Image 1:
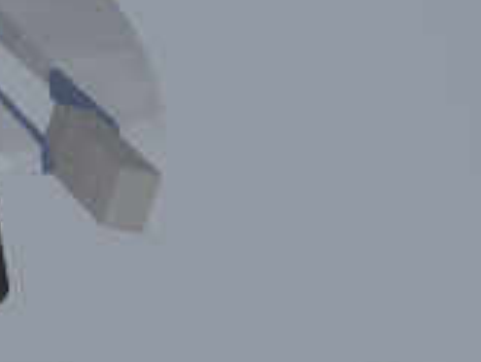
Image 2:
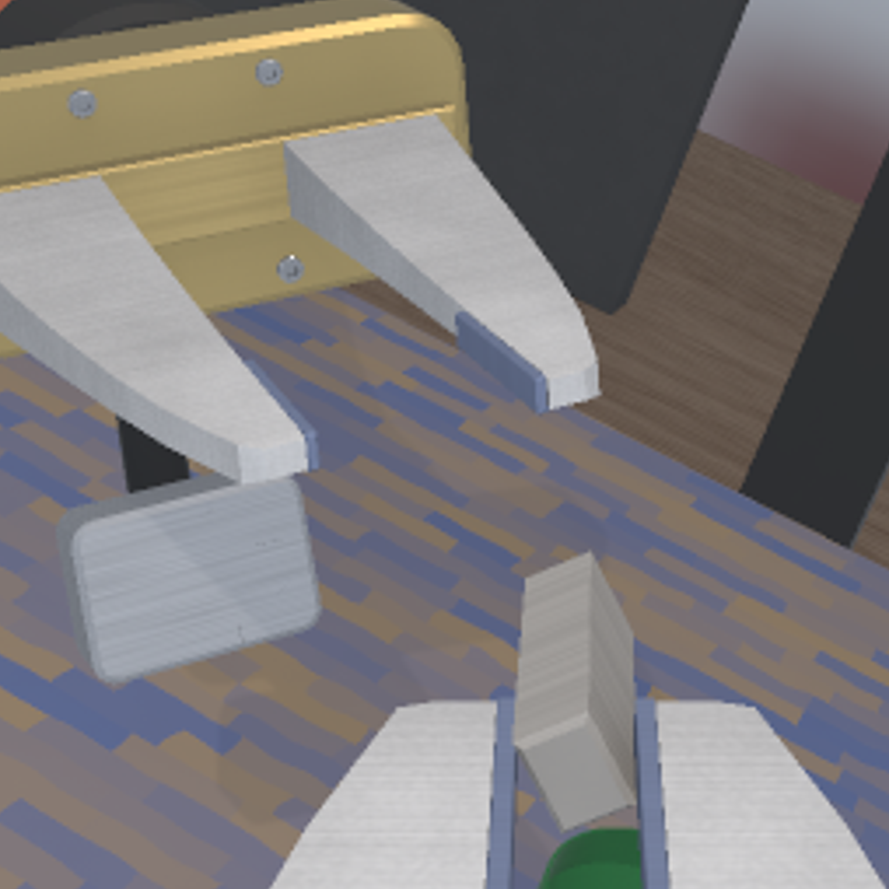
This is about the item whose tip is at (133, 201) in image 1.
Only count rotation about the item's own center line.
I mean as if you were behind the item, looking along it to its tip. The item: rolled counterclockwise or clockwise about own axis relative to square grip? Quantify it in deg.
counterclockwise, 25.4°

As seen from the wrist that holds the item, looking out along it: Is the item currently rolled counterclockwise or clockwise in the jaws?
counterclockwise
